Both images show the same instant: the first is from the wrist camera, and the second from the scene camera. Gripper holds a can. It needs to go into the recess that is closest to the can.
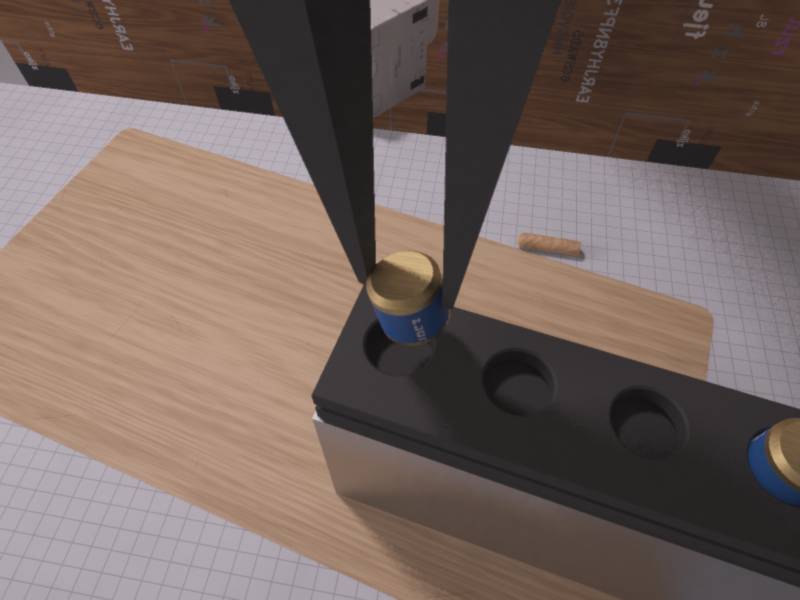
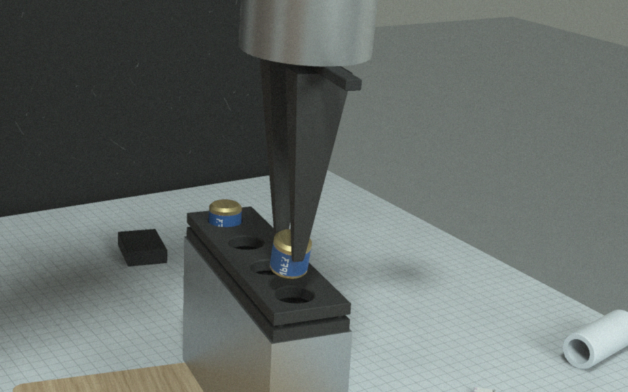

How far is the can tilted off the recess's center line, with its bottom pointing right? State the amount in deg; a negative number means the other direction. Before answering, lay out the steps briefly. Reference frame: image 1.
Bottom at [416, 319]
20 mm back along its center line: [404, 282]
If it were straight, that would be at [418, 285]
The difference has a component of 14.8 px left
At about 3.29 px/mm, that's 14.8 / 3.29 = 4.5 mm
Its upper end leans asin(4.5 / 20) = 13° that way, so its bottom points right
Answer: 13

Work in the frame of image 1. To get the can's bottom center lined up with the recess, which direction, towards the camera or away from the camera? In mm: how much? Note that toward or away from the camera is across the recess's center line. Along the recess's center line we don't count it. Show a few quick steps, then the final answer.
Image 1: bottom at [416, 319], recess at [399, 343]
Image 2: bottom at [288, 269], recess at [294, 294]
Let g be the gap along the axis, d the offset away from image 1's camera, and s the offset to the right in image 1
s ≈ 5.7 mm
In image 1 it looks 8.0 mm out along the axis: 0.48 g + 0.87 d - 0.03 s = 8.0
In image 2 it looks 14.7 mm out along the axis: 0.91 g - 0.28 d + 0.32 s = 14.7
Solving: g = 14.6 mm, d = 1.4 mm
Answer: 1.4 mm towards

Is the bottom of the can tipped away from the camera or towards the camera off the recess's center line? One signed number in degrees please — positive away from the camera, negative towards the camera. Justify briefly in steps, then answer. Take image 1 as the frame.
Bottom at [416, 319]
20 mm back along its center line: [404, 282]
If it were straight, that would be at [418, 285]
The difference has a component of 3.1 px away from the camera
At about 2.7 px/mm, that's 3.1 / 2.7 = 1.1 mm
Its upper end leans asin(1.1 / 20) = 3° that way, so its bottom points towards the camera
Answer: -3
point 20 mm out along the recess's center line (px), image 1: [399, 313]
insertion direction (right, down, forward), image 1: [-0.01, 0.55, 0.84]
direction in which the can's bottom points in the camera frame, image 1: [0.21, 0.59, 0.78]
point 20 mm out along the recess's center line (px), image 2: [296, 264]
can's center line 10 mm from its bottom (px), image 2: [290, 256]
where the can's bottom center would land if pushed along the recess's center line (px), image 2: [287, 291]
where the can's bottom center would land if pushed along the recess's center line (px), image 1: [415, 341]

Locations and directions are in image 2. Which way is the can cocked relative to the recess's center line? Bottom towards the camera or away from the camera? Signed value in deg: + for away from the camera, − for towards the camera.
12

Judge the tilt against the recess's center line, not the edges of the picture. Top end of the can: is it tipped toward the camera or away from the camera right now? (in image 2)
toward
